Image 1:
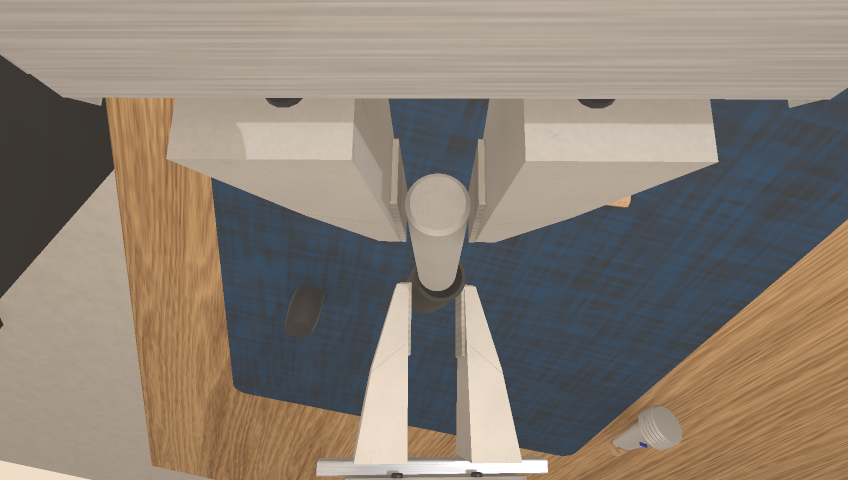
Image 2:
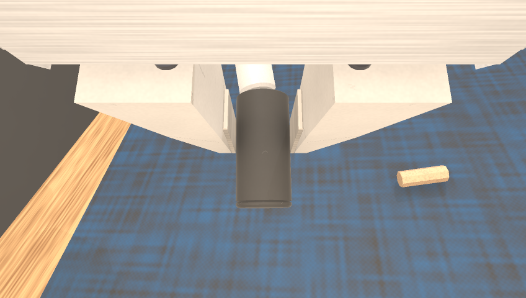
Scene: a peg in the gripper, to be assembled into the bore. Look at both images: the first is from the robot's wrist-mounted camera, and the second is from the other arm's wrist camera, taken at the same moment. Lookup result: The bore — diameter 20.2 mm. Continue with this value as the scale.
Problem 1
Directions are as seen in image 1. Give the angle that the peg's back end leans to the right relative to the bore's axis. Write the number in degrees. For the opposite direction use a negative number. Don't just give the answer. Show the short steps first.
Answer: Tip at (437, 272)
50 mm back along its center line: (437, 247)
If it were straight, that would be at (459, 247)
The difference has a component of 21.4 px to the left
At about 2.81 px/mm, that's 21.4 / 2.81 = 7.6 mm
Its back end leans asin(7.6 / 50) = 9° that way, so its tip points to the right
So: -9

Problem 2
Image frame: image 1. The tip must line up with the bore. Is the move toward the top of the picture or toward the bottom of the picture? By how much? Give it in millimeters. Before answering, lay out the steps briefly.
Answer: Tip at (437, 272), bore at (440, 276)
Gap along the axis ≈ 3.0 mm
Pushed straight in, it lands at (436, 273)
Its miss has a component of 1.9 px toward the top of the picture
Scale that way ≈ 2.18 px/mm
Offset = 1.9 / 2.18 = 0.9 mm
So: Down, 0.9 mm
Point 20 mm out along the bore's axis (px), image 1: (448, 267)
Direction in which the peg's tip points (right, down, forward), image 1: [0.02, 0.24, 0.97]
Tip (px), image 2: (258, 93)
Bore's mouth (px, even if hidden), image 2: (262, 98)
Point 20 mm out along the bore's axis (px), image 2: (262, 58)
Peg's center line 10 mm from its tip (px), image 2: (254, 73)
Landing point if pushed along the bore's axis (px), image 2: (258, 99)

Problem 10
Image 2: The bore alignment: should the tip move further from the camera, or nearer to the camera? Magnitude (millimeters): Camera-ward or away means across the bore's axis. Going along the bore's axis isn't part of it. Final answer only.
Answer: Nearer, 0.9 mm

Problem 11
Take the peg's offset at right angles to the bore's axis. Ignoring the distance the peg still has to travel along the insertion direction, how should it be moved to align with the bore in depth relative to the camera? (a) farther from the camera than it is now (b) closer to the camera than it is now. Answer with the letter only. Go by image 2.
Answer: b
